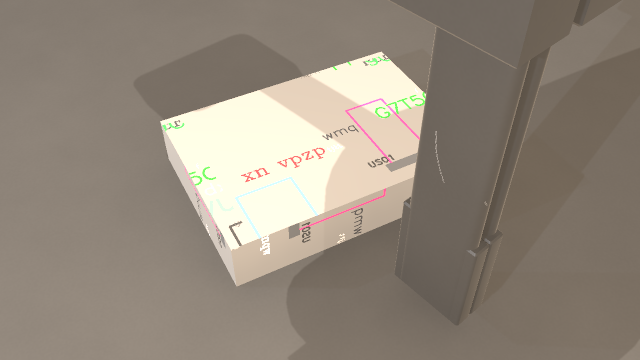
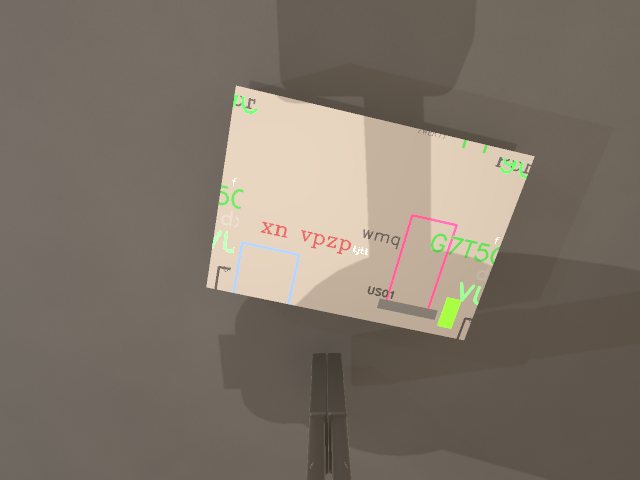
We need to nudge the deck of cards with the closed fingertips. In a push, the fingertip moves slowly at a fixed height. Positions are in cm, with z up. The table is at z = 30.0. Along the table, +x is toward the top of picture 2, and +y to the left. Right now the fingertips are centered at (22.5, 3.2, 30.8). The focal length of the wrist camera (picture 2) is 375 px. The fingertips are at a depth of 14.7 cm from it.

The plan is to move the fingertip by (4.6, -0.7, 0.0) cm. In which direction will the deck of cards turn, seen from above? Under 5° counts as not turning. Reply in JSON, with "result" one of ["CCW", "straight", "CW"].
{"result": "straight"}
